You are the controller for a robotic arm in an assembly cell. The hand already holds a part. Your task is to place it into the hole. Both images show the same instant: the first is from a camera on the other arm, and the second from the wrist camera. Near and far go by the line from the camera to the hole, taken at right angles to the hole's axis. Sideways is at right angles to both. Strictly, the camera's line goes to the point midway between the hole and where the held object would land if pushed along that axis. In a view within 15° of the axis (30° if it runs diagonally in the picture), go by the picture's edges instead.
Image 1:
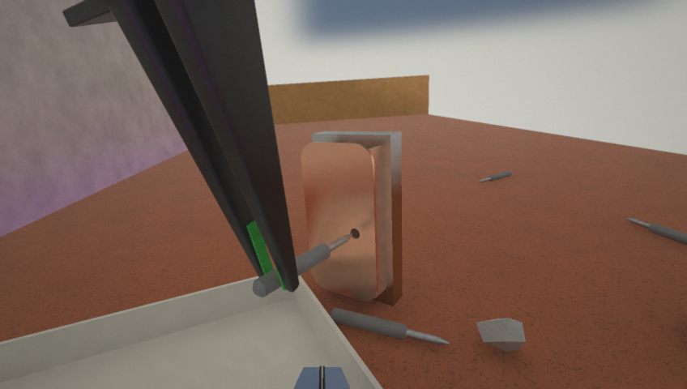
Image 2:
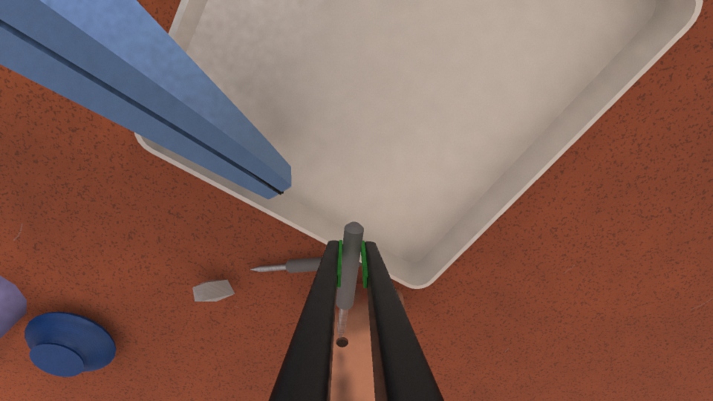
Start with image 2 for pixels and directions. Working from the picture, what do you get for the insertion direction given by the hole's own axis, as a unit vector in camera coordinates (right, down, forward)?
[-0.04, 0.87, 0.49]

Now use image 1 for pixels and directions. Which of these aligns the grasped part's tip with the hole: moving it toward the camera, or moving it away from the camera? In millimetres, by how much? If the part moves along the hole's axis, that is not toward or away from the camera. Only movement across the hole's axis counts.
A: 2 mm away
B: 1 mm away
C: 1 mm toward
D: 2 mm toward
A

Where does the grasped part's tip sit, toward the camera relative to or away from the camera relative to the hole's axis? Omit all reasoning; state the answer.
toward

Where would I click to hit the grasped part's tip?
[352, 234]

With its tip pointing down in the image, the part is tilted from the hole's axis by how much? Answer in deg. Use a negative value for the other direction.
2

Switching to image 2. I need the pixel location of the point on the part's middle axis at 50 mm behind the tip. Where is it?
[349, 264]

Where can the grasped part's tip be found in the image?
[340, 338]

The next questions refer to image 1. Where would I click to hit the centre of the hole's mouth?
[355, 233]

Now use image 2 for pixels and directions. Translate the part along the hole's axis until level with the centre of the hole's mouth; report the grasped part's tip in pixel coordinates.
[339, 344]

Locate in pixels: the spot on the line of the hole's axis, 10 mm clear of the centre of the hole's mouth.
[342, 329]

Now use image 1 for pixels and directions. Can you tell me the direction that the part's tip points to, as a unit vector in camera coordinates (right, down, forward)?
[0.62, -0.27, 0.74]

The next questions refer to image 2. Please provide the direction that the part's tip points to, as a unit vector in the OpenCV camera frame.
[-0.11, 0.87, 0.49]

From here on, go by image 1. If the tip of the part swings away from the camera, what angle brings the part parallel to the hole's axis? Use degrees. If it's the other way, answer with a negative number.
3

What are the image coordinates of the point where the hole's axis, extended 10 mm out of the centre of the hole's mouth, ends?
[345, 239]

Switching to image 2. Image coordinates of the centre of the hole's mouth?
[342, 342]

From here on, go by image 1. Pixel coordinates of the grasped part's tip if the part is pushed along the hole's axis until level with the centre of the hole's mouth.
[356, 231]
